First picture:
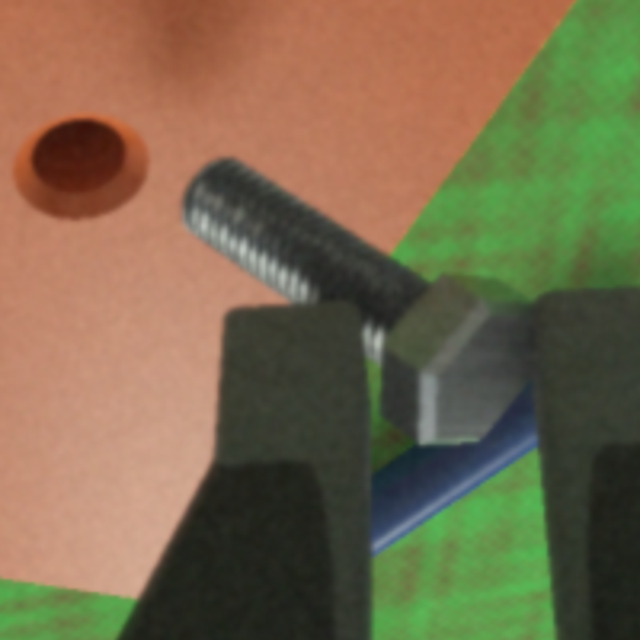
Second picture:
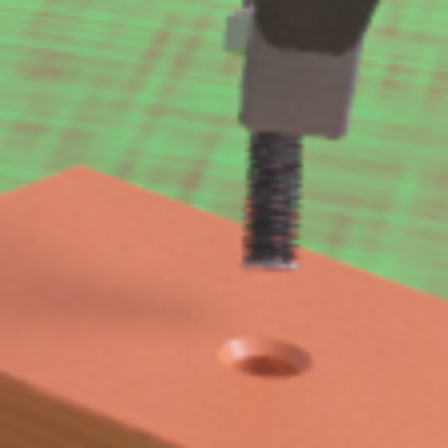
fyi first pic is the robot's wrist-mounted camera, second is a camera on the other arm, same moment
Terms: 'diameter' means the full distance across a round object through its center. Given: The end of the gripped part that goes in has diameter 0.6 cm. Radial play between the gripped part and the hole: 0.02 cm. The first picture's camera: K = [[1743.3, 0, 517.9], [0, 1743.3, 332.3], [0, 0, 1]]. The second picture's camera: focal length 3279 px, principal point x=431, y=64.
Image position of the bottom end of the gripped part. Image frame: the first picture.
x=214, y=195
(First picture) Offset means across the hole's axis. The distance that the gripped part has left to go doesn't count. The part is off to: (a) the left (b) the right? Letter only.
b
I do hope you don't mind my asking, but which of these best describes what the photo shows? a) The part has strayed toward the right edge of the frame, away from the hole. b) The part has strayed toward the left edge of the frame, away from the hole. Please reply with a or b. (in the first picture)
a
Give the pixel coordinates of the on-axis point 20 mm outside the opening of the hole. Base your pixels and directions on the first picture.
x=136, y=377
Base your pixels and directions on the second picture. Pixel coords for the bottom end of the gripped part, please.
x=269, y=269
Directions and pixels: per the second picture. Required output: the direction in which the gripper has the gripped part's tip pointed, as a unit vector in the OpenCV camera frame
[-0.04, 0.99, -0.14]
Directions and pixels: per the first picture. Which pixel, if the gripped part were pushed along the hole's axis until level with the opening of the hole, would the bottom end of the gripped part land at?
x=196, y=141
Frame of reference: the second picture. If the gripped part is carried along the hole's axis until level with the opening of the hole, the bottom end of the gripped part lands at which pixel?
x=262, y=324
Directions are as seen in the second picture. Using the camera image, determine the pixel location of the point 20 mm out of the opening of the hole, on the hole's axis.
x=289, y=161
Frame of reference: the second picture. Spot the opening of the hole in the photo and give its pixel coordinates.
x=265, y=357
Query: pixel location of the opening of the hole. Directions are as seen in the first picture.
x=82, y=168
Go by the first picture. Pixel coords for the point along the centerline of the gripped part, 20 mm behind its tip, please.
x=427, y=338
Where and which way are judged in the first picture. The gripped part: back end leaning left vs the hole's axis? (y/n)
no
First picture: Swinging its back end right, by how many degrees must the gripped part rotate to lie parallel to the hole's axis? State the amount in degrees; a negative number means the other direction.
-27
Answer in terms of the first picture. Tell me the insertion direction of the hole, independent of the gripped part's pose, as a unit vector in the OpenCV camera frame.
[-0.33, -0.68, 0.66]
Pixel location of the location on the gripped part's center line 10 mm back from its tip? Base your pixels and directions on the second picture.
x=274, y=165
